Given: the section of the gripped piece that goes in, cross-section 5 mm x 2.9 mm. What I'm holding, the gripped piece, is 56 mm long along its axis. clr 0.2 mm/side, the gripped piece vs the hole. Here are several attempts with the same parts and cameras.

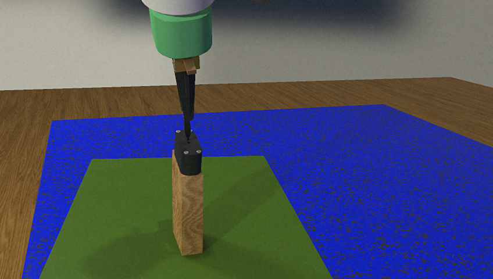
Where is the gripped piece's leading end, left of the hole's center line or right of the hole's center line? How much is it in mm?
2 mm left

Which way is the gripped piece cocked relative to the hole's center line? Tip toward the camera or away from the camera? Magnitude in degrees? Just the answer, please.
19 deg away
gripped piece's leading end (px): (188, 139)
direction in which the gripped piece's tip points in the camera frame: [-0.04, 0.66, 0.75]

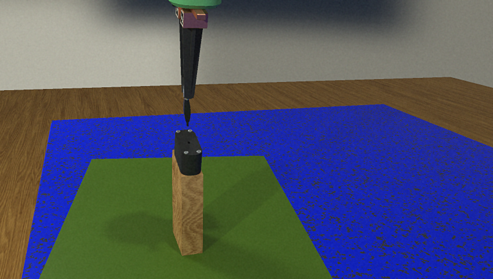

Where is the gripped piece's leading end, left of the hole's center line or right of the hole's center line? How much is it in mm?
3 mm left

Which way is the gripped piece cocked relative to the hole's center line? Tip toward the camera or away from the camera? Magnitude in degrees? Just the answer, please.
8 deg away
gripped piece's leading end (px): (187, 125)
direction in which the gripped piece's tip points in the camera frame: [-0.04, 0.79, 0.62]

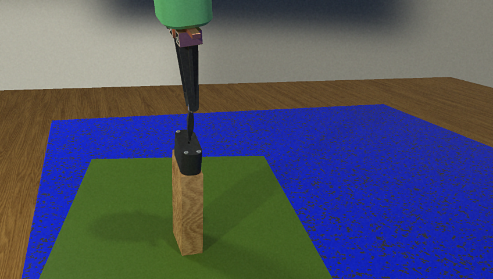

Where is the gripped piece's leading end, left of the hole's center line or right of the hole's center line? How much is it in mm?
0 mm

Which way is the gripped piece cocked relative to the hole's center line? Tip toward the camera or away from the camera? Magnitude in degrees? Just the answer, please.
1 deg toward
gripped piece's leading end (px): (189, 139)
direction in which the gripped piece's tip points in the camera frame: [-0.10, 0.87, 0.48]

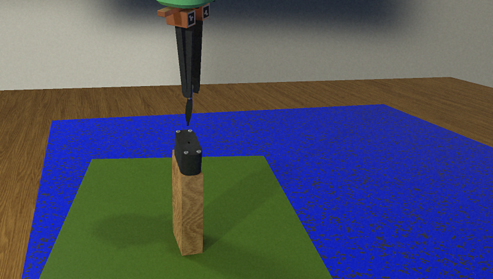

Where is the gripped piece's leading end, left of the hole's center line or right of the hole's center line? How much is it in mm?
3 mm left

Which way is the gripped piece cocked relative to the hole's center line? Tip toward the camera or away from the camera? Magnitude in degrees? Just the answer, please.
7 deg away
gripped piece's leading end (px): (187, 125)
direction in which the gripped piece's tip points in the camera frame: [-0.14, 0.80, 0.59]

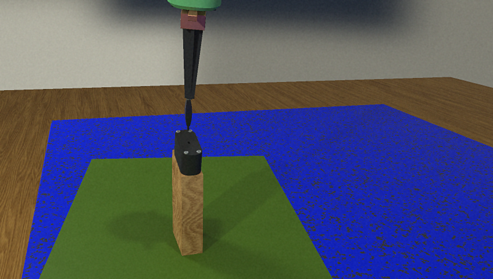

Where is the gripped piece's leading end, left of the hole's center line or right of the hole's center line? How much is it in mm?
2 mm left

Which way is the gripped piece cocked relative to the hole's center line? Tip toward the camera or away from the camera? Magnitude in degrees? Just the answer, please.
5 deg toward
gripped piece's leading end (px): (188, 130)
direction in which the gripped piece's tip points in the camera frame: [-0.06, 0.91, 0.42]

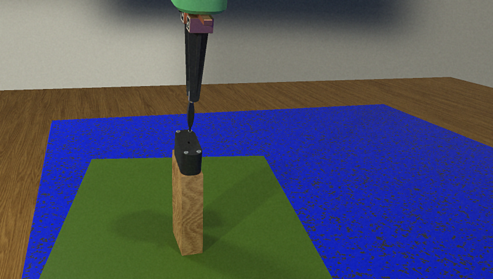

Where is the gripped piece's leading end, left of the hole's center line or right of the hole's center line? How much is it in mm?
0 mm

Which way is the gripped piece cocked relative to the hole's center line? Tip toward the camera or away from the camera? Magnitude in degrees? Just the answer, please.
0 deg
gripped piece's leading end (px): (189, 130)
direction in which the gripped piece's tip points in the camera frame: [-0.10, 0.86, 0.50]

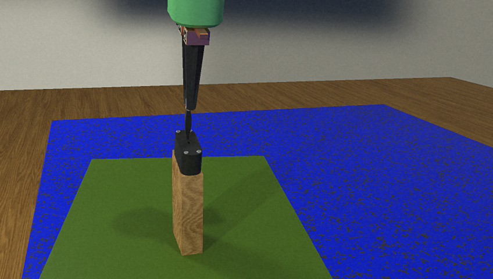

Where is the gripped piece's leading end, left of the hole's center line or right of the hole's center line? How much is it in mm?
3 mm left

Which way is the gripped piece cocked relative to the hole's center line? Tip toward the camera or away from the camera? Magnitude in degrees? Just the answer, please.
3 deg toward
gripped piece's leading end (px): (187, 138)
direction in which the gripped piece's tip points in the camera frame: [-0.09, 0.89, 0.45]

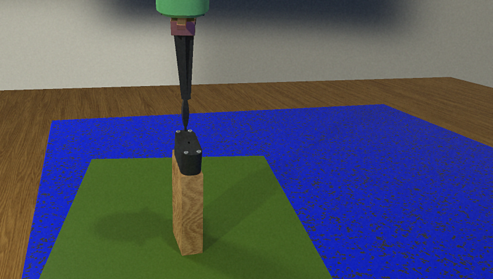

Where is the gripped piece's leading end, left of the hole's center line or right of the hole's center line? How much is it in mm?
6 mm left

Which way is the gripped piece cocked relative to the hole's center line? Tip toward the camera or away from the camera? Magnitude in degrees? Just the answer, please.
12 deg toward
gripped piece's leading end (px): (185, 130)
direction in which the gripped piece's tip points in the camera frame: [-0.04, 0.95, 0.32]
